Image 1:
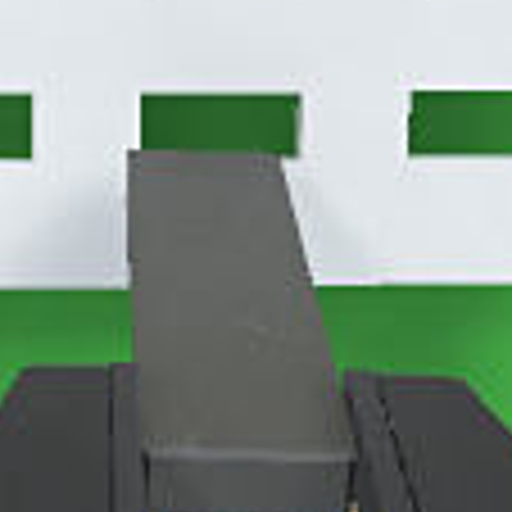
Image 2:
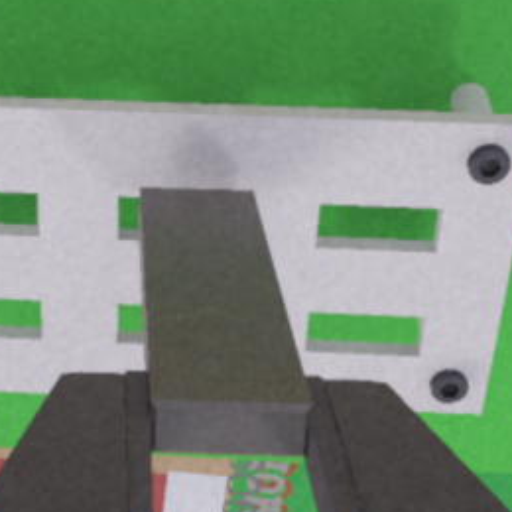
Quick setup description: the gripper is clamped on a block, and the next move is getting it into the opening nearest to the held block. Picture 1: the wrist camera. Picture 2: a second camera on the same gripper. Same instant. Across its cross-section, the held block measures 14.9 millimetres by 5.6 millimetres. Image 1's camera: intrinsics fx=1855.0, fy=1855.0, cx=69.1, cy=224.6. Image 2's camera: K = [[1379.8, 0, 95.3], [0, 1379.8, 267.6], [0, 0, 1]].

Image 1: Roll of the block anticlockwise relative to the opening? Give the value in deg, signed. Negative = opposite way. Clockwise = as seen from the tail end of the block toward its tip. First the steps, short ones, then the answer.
Across its tip, its midline runs from [132, 173] to [270, 177]
Matched to the opening, that would run from [132, 174] to [271, 176]
So it's rolled about 1° clockwise
Answer: -1

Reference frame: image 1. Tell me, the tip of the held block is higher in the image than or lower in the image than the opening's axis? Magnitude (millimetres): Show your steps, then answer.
Tip at [201, 175], opening at [221, 127]
Gap along the axis ≈ 3.4 mm
Pushed straight in, it lands at [197, 170]
Its miss has a component of 42.5 px toward the bottom of the picture
Scale that way ≈ 9.79 px/mm
Offset = 42.5 / 9.79 = 4.3 mm
Answer: lower, 4.3 mm

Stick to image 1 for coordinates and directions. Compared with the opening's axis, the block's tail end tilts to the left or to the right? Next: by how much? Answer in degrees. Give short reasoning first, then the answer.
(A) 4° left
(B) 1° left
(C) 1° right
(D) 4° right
Tip at [201, 175]
50 mm back along its center line: [237, 417]
If it were straight, that would be at [286, 290]
The difference has a component of 44.8 px to the left
At about 13.45 px/mm, that's 44.8 / 13.45 = 3.3 mm
Its tail end leans asin(3.3 / 50) = 4° that way, so its tip points to the right
Answer: A

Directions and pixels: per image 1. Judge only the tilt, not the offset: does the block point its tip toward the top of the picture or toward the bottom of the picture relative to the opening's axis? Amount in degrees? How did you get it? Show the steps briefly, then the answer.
Tip at [201, 175]
50 mm back along its center line: [237, 417]
If it were straight, that would be at [286, 290]
The difference has a component of 130.6 px toward the bottom of the picture
At about 13.11 px/mm, that's 130.6 / 13.11 = 10.0 mm
Its tail end leans asin(10.0 / 50) = 12° that way, so its tip points toward the top of the picture
Answer: up, 12°

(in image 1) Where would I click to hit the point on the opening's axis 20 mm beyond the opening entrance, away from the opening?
[251, 158]

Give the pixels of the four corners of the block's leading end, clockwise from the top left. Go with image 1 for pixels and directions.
[133, 152], [272, 156], [269, 198], [131, 194]

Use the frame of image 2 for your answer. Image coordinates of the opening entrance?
[177, 220]

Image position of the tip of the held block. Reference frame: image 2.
[195, 207]

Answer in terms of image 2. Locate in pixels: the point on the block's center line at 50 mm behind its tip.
[222, 380]

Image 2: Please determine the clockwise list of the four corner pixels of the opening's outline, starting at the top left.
[117, 196], [238, 200], [235, 244], [116, 240]

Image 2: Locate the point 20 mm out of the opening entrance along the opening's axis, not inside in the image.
[172, 305]

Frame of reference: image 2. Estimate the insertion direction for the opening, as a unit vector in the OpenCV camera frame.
[0.08, -0.56, 0.82]

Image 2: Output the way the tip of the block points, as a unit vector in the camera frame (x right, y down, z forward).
[0.01, -0.39, 0.92]

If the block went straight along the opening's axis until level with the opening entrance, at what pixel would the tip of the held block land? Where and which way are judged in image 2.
[195, 194]

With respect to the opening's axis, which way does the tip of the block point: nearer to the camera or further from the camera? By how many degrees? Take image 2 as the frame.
further, 12°

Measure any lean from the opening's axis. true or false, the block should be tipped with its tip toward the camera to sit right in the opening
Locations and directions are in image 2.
true
